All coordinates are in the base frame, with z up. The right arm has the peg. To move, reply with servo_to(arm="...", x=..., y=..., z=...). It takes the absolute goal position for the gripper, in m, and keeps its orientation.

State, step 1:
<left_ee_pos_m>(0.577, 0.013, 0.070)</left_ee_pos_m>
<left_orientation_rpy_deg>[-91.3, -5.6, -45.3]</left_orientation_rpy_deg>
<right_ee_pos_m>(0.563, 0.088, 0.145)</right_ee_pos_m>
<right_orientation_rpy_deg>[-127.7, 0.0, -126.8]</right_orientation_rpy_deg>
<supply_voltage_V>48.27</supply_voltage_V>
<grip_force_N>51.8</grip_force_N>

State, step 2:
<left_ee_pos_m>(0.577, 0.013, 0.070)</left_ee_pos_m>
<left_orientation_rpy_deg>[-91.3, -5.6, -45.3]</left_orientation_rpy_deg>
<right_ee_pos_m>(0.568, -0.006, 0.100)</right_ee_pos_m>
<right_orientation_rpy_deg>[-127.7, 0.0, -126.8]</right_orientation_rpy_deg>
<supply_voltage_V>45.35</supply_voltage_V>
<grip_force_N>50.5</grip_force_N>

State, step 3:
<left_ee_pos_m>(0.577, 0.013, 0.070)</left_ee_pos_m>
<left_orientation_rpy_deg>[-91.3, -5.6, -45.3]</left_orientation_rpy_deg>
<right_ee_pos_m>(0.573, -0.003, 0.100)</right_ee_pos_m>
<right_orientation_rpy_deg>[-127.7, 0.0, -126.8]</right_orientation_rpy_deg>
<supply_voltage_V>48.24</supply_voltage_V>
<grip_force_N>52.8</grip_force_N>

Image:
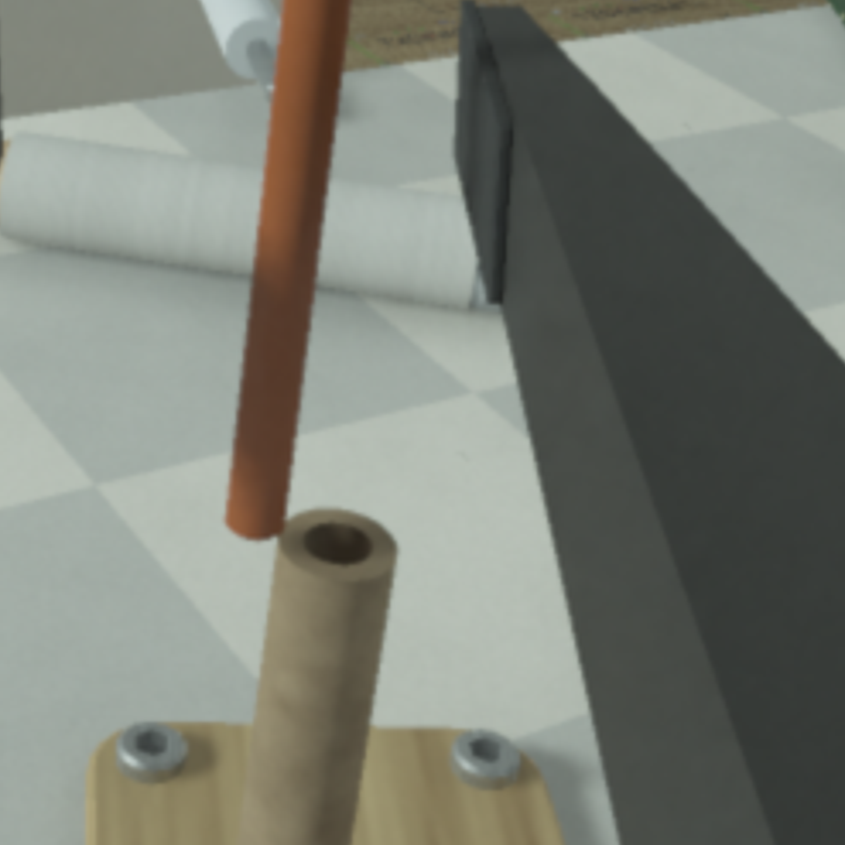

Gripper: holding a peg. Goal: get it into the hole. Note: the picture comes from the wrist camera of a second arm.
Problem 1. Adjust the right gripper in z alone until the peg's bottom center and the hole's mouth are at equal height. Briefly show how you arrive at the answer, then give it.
Now at (0.573, -0.003, 0.100)
Move by (0.000, 0.000, -0.002)
x: 0.573 + 0.000 = 0.573
y: -0.003 + 0.000 = -0.003
z: 0.100 - 0.002 = 0.098
So: servo_to(arm="right", x=0.573, y=-0.003, z=0.098)
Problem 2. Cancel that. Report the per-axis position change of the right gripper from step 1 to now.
(0.010, -0.091, -0.045)
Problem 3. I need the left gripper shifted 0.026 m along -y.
servo_to(arm="left", x=0.577, y=-0.013, z=0.070)
